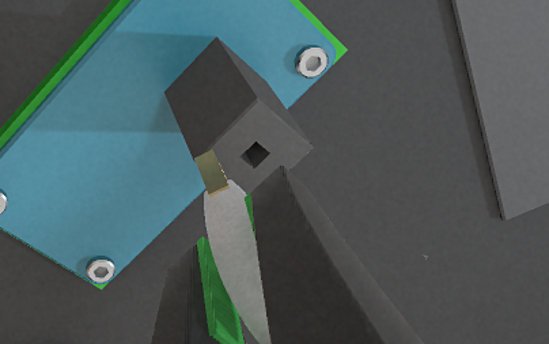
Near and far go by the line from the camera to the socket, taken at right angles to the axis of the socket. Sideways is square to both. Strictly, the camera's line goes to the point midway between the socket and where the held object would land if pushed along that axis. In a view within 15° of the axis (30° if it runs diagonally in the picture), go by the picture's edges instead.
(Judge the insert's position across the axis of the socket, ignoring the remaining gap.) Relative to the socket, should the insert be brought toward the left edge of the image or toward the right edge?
It should be brought toward the right edge.

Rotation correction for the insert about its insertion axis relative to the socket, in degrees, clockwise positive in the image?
-22

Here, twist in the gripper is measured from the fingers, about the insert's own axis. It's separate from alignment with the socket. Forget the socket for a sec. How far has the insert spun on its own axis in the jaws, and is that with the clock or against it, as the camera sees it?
22 degrees with the clock

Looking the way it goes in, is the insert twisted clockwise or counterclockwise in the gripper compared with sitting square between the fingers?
It's twisted clockwise in the gripper.

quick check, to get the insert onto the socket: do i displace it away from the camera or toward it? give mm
away from the camera, 4.8 mm

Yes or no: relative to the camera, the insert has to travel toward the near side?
No

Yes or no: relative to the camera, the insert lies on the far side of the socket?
No
